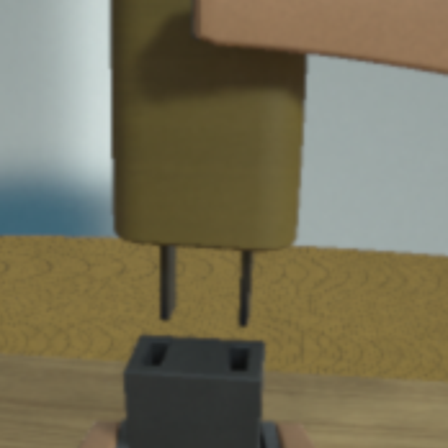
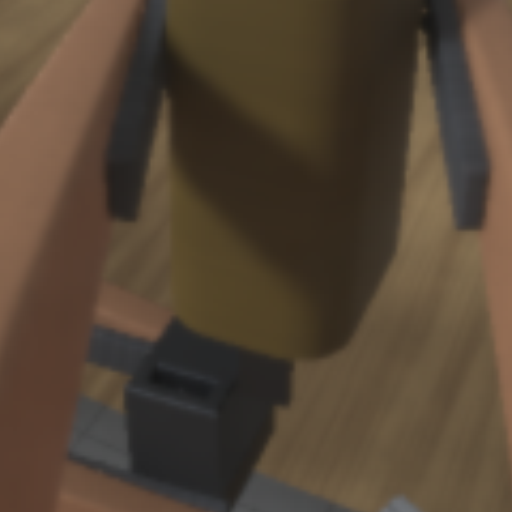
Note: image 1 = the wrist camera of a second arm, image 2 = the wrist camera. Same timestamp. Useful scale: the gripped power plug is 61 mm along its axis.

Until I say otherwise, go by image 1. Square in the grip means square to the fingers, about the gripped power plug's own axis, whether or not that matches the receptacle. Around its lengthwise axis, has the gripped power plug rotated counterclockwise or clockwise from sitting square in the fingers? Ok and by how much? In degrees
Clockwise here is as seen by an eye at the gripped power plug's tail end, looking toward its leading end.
20 degrees clockwise

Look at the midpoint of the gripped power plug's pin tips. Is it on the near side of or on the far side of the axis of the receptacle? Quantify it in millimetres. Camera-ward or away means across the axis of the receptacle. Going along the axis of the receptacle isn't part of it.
11 mm to the far side

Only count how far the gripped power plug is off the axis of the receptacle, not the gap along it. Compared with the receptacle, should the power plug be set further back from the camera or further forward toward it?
Further forward

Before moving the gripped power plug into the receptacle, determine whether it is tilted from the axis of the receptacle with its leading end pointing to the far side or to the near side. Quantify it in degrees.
1 degree to the near side

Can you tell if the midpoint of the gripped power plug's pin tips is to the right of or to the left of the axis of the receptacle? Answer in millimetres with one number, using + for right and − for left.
2

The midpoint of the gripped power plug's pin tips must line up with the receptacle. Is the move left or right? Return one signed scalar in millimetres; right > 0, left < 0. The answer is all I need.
-2

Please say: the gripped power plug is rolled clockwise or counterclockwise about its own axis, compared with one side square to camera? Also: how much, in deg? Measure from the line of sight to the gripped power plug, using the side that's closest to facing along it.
8 degrees clockwise
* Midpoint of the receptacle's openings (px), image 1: [196, 354]
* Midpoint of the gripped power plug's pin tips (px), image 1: [206, 317]
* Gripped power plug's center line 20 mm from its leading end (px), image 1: [208, 200]
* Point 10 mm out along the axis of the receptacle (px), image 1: [196, 294]
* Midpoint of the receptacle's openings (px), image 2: [202, 348]
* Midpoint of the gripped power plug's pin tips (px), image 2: [284, 365]
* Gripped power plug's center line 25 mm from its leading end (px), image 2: [291, 209]
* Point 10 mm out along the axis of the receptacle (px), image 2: [200, 289]
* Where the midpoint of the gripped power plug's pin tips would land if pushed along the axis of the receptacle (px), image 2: [283, 371]
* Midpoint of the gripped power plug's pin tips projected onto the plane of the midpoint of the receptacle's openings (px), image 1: [206, 323]
